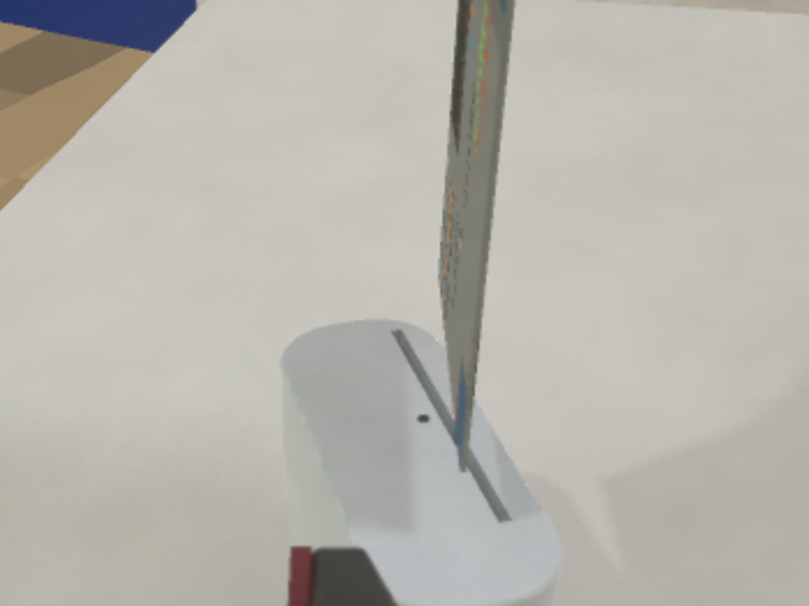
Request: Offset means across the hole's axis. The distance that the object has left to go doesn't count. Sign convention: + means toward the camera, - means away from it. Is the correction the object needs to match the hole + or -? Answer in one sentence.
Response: The correction is -.
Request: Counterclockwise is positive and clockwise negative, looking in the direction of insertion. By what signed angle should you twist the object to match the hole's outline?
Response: +16°
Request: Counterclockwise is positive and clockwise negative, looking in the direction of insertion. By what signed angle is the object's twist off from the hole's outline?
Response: -16°
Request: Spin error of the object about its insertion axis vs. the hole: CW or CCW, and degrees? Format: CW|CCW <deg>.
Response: CW 16
